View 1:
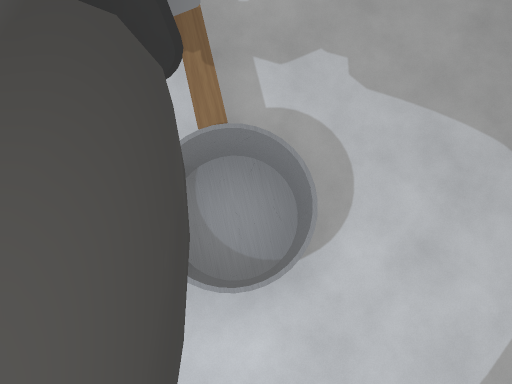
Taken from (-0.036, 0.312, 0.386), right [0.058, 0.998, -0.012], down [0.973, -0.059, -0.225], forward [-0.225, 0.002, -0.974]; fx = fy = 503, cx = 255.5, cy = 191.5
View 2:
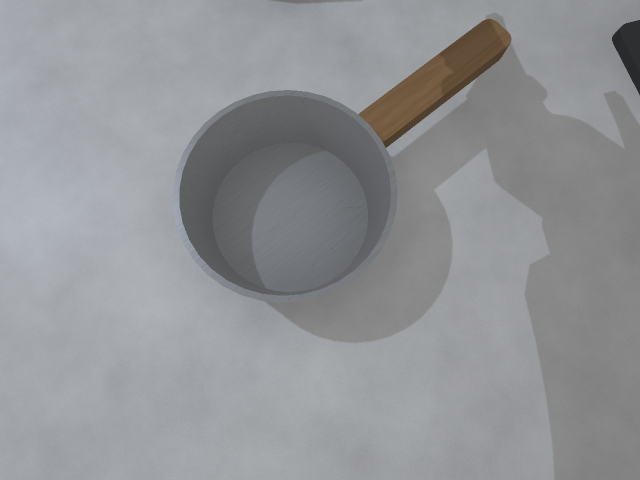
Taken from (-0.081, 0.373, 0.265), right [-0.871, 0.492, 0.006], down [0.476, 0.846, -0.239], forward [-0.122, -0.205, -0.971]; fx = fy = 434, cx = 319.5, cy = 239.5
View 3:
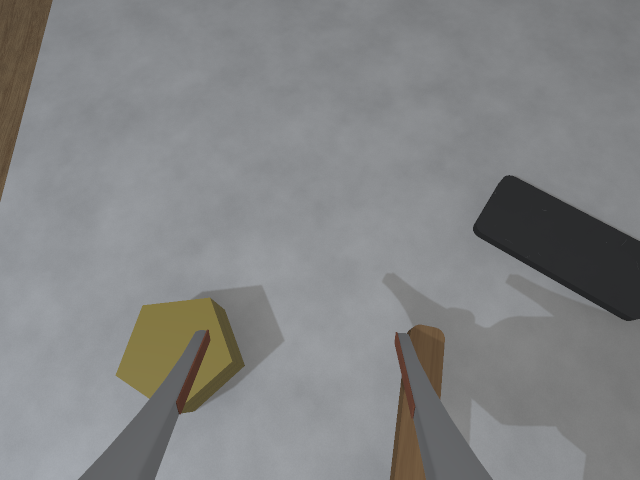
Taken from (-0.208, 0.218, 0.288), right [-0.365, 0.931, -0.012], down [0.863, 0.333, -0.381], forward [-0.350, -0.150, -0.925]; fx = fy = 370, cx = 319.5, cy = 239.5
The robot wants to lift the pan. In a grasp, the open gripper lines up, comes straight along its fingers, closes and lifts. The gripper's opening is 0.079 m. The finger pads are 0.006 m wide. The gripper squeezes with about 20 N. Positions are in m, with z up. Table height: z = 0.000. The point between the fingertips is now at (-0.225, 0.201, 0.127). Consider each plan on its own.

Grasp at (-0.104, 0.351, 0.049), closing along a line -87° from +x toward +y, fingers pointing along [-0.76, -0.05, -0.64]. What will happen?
It slips out of the fingers as they lift.

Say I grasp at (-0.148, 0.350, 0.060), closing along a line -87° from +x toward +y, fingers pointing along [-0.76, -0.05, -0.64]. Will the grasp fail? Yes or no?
Yes
